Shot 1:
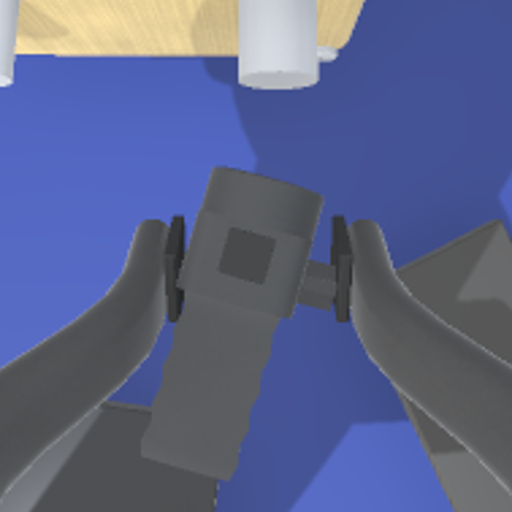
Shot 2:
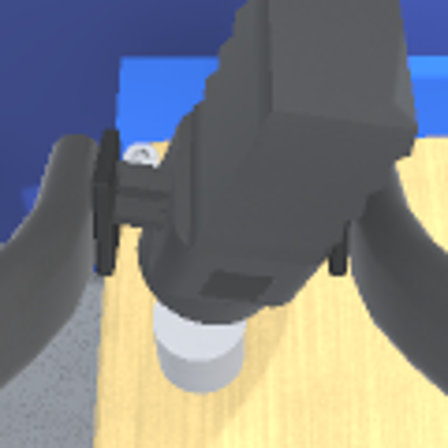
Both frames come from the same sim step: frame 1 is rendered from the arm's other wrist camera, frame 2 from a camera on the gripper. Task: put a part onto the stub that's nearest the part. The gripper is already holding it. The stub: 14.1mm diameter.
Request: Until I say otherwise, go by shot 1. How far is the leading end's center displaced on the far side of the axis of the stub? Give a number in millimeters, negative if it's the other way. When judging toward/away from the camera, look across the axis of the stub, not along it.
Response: 2
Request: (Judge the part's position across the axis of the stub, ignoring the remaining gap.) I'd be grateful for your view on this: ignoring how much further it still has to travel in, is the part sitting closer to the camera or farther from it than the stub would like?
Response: farther
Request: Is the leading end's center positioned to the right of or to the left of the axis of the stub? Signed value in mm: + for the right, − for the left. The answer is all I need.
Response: -2
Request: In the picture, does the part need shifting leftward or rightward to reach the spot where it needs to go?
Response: It needs shifting rightward.
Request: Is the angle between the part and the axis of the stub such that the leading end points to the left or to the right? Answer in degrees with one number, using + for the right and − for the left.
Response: 16
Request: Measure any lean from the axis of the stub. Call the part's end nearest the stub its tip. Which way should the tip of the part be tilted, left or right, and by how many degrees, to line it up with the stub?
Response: Left, 16 degrees
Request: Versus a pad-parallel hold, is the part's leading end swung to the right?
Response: yes
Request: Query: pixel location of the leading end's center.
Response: (268, 182)
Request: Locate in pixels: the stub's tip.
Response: (278, 80)
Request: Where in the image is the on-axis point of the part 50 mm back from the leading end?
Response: (190, 452)
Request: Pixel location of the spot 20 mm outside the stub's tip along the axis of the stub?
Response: (278, 194)
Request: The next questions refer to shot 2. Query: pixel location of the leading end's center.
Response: (209, 258)
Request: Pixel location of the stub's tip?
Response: (199, 318)
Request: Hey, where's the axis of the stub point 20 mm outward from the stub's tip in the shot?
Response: (195, 262)
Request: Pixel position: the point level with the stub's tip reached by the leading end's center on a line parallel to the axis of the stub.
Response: (210, 308)
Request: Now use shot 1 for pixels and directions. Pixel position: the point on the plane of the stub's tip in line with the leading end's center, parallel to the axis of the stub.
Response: (268, 82)
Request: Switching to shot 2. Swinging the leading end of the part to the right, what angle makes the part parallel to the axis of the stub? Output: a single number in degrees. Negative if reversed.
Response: 16
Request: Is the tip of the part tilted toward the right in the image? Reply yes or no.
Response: no
